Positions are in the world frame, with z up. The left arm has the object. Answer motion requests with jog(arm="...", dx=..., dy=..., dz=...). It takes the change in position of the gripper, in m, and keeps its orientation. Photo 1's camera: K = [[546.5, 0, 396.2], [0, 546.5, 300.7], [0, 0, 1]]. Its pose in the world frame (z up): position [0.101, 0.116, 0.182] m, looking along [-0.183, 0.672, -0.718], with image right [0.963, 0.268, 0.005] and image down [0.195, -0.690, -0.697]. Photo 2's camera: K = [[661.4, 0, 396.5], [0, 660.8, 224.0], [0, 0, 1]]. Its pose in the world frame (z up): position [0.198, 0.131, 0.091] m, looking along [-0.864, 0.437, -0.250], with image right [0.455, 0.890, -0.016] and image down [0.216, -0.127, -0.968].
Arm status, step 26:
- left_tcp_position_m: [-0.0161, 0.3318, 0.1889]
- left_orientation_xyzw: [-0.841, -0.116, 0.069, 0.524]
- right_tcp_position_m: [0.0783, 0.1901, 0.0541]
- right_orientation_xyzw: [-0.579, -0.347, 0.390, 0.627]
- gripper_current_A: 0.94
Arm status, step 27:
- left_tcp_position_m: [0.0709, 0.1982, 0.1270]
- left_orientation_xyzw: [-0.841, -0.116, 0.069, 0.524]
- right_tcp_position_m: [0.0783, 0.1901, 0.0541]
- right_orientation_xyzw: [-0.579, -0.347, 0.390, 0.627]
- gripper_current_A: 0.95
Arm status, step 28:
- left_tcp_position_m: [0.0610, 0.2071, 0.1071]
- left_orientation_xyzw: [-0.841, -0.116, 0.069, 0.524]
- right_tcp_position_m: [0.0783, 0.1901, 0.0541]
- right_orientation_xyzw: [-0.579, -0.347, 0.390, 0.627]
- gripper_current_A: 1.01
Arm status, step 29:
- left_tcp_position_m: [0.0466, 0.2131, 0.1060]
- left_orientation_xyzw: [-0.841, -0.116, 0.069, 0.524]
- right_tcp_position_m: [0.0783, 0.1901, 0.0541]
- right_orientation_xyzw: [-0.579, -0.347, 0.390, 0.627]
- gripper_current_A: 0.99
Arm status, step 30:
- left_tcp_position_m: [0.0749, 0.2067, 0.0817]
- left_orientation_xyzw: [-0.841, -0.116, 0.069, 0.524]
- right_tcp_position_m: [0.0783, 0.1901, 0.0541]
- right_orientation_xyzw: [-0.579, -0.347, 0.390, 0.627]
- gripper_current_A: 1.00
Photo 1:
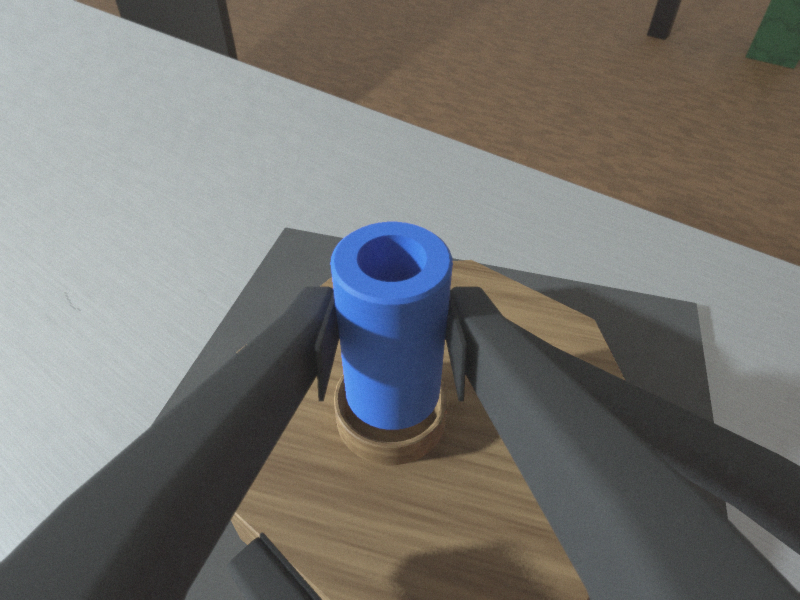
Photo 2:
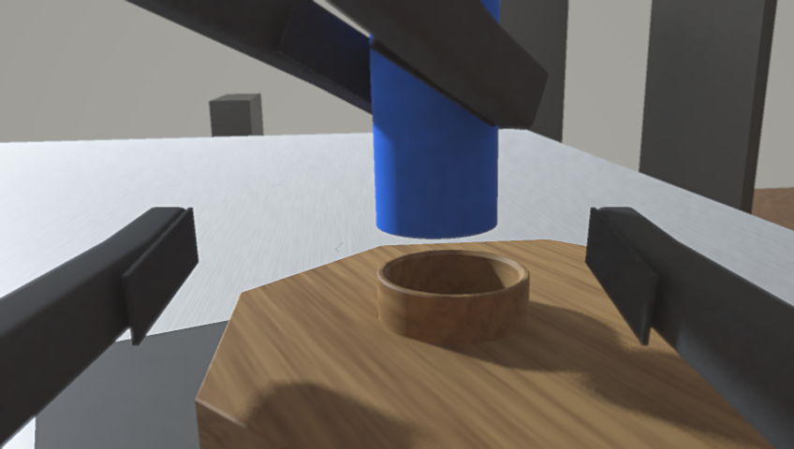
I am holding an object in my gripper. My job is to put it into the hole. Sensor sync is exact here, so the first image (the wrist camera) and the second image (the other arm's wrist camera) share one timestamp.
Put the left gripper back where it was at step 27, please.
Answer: jog(arm="left", dx=-0.0040, dy=-0.0085, dz=0.0453)

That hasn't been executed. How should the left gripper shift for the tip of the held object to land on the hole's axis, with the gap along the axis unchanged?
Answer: jog(arm="left", dx=-0.0022, dy=0.0056, dz=0.0000)

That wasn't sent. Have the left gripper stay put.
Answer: jog(arm="left", dx=0.0000, dy=0.0000, dz=0.0000)
